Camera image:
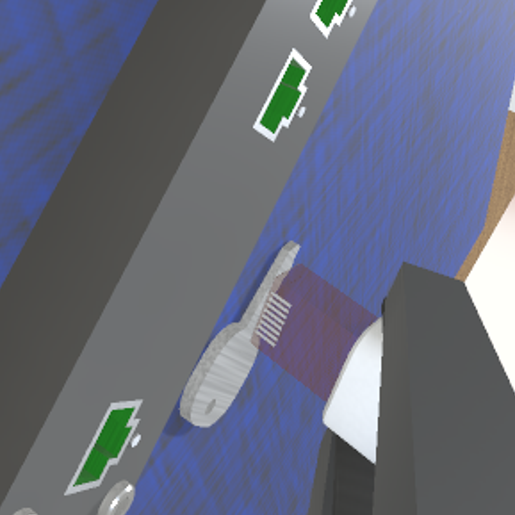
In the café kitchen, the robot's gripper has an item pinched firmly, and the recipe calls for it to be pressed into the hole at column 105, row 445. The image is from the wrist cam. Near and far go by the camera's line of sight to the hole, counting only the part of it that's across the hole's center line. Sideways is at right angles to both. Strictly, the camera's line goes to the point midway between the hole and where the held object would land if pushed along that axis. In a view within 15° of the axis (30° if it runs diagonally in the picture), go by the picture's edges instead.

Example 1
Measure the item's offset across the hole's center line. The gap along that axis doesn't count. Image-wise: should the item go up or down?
Down
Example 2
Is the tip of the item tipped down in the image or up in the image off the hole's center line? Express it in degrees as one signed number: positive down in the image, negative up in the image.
-6
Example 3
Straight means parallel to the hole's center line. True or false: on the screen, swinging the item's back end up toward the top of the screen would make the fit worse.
False
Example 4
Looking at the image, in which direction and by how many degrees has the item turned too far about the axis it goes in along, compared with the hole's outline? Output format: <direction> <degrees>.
counterclockwise 28
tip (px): [274, 301]
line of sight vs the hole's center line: 65 degrees
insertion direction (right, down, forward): [-0.85, -0.36, 0.39]
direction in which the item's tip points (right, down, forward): [-0.79, -0.46, 0.41]
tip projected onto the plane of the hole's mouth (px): [192, 255]
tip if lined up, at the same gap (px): [184, 502]
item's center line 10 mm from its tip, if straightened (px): [332, 334]
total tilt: 7 degrees
